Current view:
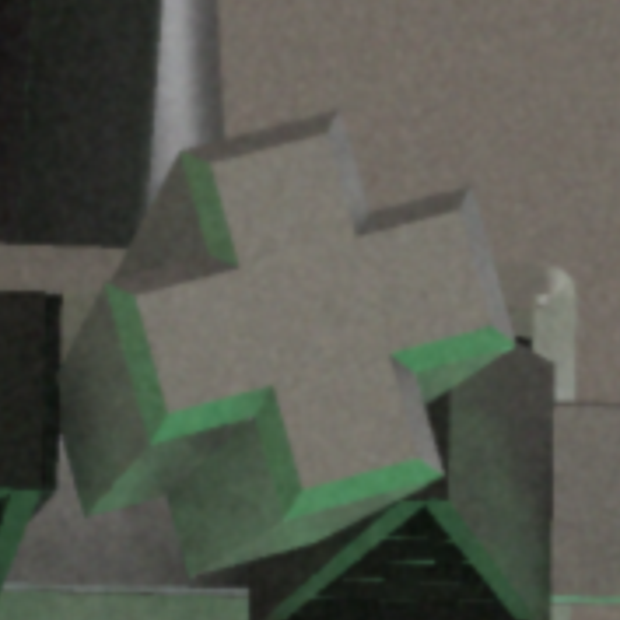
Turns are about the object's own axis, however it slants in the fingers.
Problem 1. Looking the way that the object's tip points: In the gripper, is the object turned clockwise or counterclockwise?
clockwise
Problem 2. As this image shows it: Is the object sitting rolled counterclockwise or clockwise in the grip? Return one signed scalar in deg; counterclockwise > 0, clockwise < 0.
+17
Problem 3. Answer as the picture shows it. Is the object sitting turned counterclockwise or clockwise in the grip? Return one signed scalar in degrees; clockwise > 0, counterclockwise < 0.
-17
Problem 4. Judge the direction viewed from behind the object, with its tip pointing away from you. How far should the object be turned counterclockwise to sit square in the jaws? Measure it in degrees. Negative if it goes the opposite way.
+17
